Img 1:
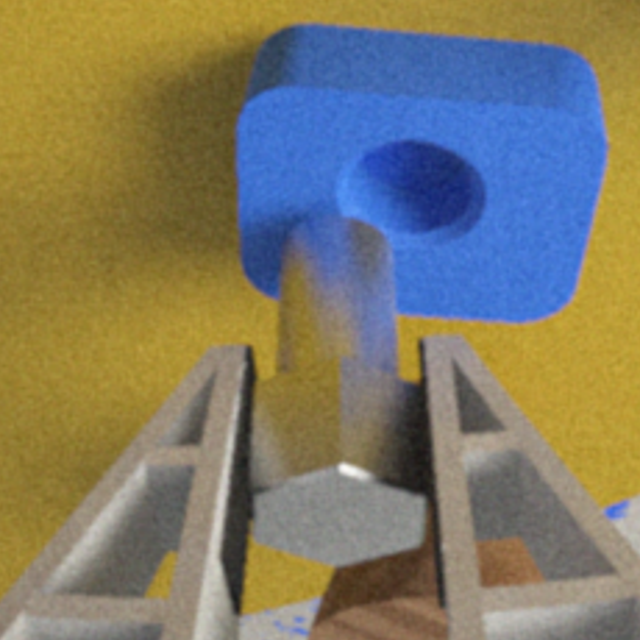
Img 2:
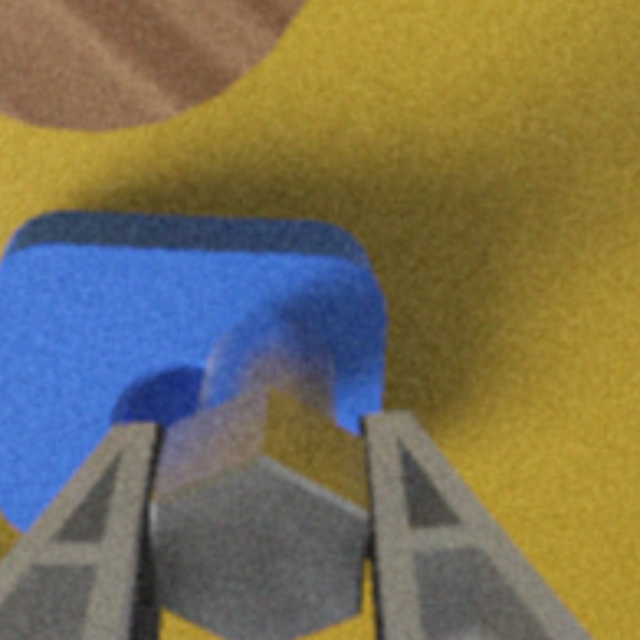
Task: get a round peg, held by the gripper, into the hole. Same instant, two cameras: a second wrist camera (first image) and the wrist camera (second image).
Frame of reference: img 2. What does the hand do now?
Swing the round peg's back end 5° to the right, pivoting on its tip. Shift the round peg 9.6 mm to the left and 8.2 mm further from the camera. Then push it straight in.
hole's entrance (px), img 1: [411, 197]
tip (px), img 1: [337, 255]
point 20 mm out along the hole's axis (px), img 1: [404, 315]
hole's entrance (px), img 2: [191, 433]
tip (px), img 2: [271, 373]
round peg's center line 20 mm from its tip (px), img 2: [265, 455]
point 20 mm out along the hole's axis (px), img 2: [192, 517]
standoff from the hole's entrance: 2.6 mm
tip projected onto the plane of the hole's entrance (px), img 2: [270, 364]
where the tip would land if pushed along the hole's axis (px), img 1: [338, 241]
